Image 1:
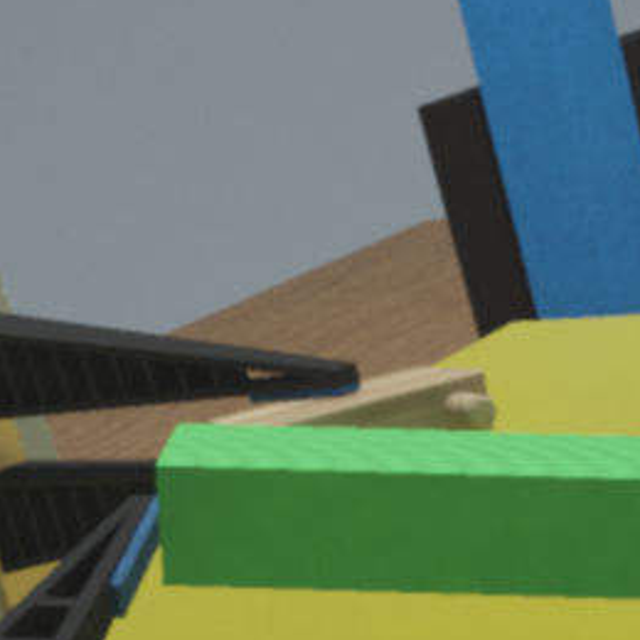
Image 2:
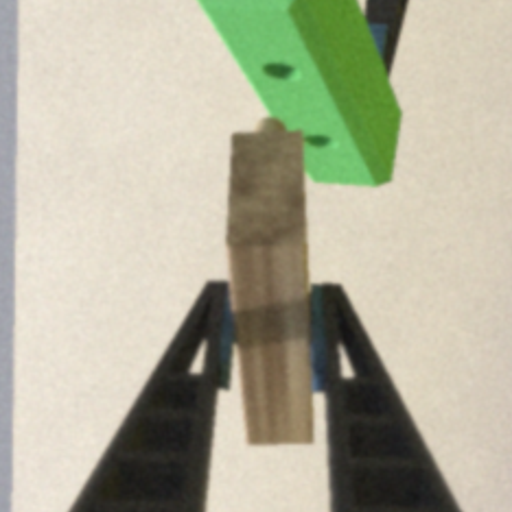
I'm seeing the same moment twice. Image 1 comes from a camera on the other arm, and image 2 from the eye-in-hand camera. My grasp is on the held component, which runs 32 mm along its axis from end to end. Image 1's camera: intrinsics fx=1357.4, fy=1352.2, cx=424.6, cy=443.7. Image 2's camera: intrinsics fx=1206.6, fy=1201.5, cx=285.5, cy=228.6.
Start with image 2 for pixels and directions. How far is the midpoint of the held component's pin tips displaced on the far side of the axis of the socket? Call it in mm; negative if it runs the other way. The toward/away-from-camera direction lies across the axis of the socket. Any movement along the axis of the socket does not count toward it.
-5.3
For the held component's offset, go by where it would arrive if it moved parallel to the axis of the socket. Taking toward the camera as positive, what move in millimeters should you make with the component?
-5.3 mm
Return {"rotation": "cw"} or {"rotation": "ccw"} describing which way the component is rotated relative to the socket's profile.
{"rotation": "cw"}
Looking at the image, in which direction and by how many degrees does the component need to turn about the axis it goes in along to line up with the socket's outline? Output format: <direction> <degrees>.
counterclockwise 10
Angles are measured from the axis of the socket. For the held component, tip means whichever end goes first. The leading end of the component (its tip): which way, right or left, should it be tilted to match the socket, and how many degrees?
Right, 6°
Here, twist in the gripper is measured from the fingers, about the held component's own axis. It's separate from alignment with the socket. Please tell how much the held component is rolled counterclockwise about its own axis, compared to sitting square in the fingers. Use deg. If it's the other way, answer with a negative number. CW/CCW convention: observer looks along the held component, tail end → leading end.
+4
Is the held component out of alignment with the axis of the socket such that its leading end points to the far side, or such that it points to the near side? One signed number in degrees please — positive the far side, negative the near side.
+32
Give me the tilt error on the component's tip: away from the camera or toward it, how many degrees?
Away from the camera, 32°
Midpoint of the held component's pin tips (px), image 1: (406, 433)
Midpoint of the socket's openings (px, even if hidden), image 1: (443, 482)
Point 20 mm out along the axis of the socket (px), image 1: (445, 427)
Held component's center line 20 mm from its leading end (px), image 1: (350, 425)
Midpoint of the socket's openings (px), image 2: (302, 109)
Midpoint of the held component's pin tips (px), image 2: (274, 198)
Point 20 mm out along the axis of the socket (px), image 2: (280, 226)
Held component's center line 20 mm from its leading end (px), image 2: (273, 289)
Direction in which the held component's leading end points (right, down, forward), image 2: [0.00, -0.65, 0.76]
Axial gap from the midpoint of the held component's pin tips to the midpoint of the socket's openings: 17.4 mm
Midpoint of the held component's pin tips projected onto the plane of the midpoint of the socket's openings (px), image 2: (293, 94)
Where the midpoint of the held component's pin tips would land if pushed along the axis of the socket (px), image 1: (401, 481)
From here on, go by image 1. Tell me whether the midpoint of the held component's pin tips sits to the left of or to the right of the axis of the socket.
Left
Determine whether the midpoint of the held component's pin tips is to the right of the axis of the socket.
No
